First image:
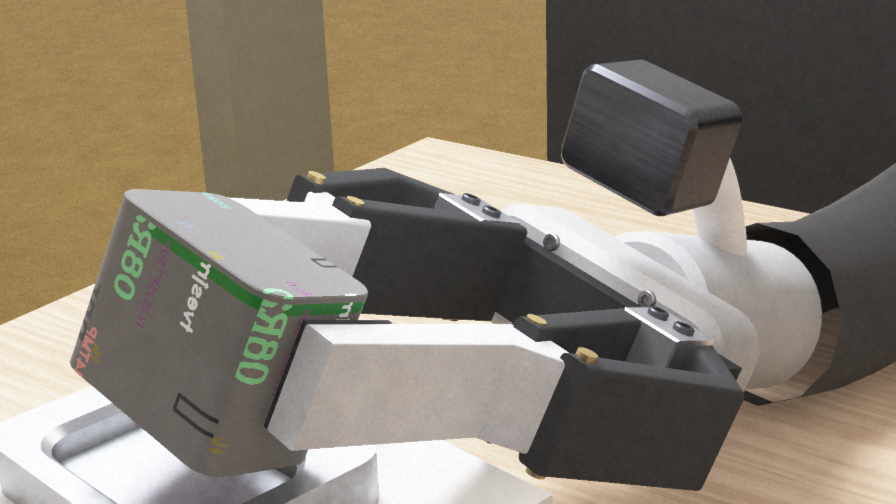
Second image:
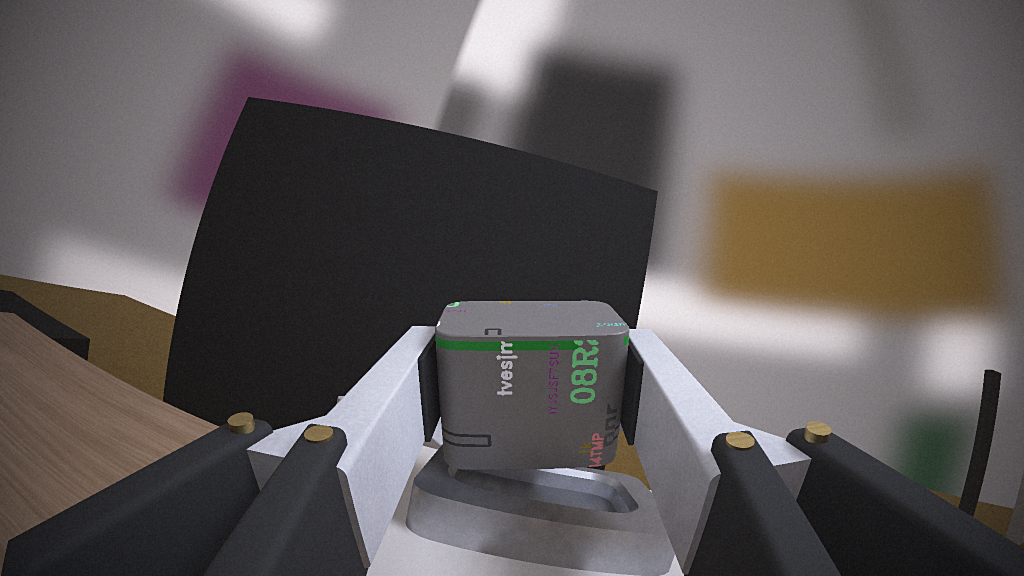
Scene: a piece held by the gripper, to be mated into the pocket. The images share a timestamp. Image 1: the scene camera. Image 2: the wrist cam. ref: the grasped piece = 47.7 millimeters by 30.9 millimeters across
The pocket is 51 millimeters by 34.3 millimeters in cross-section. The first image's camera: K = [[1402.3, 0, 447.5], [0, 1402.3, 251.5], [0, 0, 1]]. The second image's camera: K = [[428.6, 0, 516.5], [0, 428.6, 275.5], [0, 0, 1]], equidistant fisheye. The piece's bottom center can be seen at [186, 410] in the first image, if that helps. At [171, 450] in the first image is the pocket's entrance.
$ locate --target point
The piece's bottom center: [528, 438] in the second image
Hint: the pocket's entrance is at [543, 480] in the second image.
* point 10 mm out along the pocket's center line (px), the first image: [165, 408]
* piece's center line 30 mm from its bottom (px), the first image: [233, 278]
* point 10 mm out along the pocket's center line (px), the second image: [550, 449]
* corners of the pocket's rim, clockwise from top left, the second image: [466, 448], [612, 477], [638, 512], [450, 478]
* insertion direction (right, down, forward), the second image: [-0.22, 0.96, -0.15]
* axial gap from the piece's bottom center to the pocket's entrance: 12.0 mm
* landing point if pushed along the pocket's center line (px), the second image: [520, 476]
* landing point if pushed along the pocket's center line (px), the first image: [192, 461]
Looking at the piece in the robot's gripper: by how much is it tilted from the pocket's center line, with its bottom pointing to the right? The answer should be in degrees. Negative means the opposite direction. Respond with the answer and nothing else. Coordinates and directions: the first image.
-24
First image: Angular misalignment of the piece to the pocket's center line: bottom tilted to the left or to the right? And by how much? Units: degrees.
left, 24 deg
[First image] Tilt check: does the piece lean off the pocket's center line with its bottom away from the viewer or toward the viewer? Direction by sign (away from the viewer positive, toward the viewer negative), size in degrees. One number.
-1
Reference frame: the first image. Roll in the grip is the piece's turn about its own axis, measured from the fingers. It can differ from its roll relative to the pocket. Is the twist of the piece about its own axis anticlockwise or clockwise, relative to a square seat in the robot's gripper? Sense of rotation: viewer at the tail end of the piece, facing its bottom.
anticlockwise
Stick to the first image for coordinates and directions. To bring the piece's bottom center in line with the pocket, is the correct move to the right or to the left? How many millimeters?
left, 4.1 mm
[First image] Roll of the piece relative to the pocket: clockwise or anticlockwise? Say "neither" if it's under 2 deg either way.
anticlockwise
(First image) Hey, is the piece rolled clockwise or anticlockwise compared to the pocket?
anticlockwise
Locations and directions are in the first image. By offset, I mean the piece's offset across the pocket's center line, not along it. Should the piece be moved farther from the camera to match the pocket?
Yes
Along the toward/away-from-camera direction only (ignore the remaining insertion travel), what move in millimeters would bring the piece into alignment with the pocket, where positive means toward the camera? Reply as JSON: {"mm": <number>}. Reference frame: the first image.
{"mm": -5.7}
